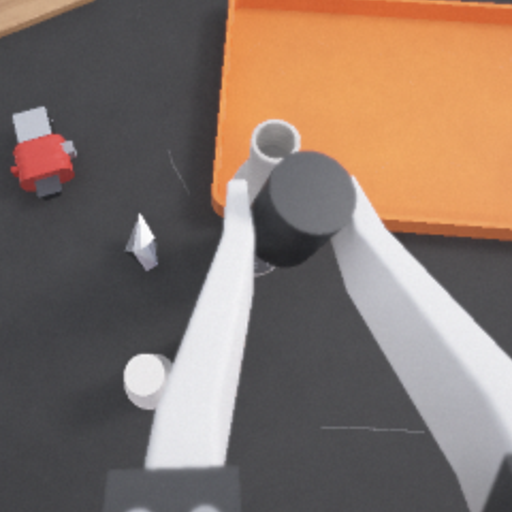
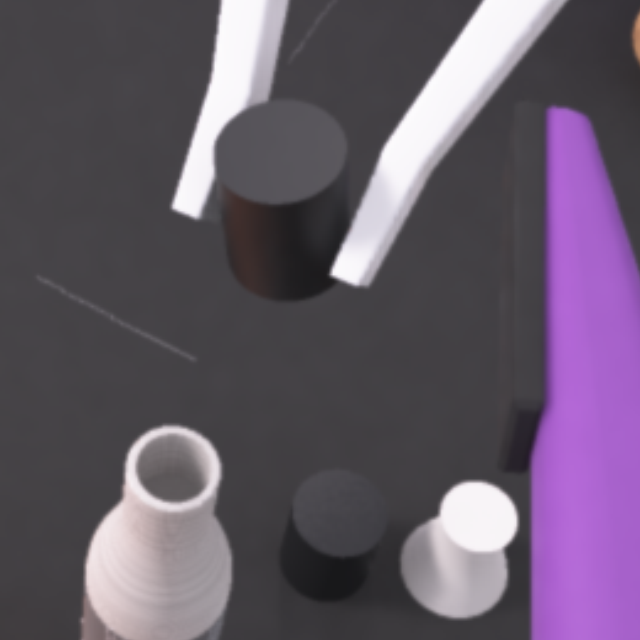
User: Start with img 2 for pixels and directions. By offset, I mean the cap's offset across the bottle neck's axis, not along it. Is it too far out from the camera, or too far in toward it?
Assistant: Too far out from the camera, 32.4 mm.

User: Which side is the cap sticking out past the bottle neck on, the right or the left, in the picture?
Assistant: right

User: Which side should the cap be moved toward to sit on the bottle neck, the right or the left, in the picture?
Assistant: left

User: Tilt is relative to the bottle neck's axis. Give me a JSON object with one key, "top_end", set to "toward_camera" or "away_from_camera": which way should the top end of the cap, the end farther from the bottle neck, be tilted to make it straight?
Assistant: {"top_end": "toward_camera"}

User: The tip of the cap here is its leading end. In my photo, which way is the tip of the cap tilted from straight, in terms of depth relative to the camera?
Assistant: Toward the camera

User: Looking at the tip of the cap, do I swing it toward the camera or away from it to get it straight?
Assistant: Away

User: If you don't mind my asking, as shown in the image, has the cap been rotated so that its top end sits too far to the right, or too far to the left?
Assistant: Its top end sits 11° too far to the left.

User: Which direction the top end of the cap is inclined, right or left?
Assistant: It is inclined to the left.
